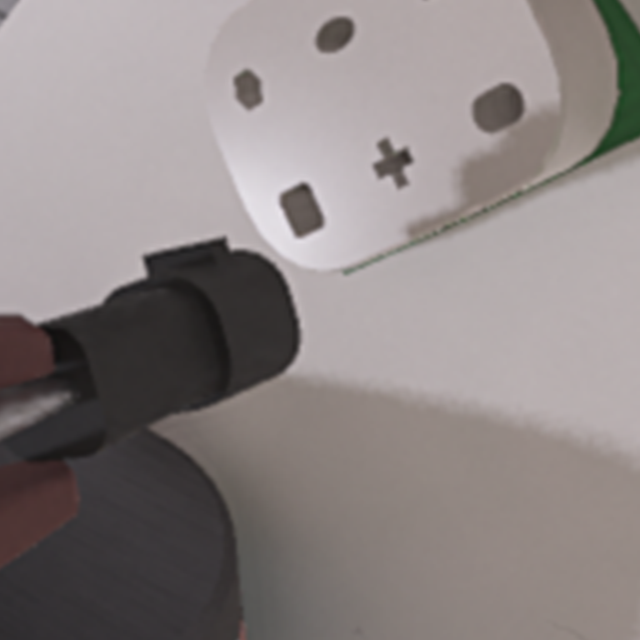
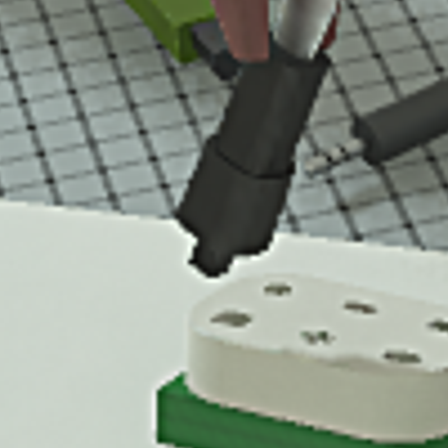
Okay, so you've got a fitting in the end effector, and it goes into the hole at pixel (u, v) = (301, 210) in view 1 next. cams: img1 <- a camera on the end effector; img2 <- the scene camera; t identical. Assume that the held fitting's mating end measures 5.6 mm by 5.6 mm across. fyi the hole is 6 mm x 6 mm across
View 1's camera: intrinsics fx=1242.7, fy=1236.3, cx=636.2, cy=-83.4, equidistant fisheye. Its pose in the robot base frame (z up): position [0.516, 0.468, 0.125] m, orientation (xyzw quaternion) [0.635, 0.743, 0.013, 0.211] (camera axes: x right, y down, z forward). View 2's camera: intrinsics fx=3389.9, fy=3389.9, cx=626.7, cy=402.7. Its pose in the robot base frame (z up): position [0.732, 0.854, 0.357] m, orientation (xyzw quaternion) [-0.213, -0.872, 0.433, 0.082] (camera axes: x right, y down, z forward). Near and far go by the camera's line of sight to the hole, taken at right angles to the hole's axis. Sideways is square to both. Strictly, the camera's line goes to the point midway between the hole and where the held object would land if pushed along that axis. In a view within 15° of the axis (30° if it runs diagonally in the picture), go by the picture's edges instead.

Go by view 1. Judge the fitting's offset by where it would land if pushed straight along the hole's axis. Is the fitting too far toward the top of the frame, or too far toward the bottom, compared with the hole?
Too far toward the bottom
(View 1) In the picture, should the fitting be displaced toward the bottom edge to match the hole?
No
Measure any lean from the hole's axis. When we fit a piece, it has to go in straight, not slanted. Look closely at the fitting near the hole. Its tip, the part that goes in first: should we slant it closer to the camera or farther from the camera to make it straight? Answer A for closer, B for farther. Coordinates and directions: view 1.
A
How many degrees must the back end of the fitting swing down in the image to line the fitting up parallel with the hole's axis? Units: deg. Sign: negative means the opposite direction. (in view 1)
+1
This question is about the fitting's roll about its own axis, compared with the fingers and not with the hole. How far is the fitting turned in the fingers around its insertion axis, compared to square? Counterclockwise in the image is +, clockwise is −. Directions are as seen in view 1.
14°
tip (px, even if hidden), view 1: (263, 305)
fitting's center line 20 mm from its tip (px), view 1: (176, 341)
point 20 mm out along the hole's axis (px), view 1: (181, 252)
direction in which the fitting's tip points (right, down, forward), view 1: [0.14, 0.11, 0.98]
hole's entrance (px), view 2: (233, 318)
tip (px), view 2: (208, 267)
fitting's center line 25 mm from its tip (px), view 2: (256, 142)
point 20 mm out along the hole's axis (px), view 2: (235, 207)
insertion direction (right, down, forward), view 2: [-0.07, 0.92, 0.39]
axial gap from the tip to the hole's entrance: 12.0 mm
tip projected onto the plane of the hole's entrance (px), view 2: (207, 334)
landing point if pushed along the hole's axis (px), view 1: (330, 276)
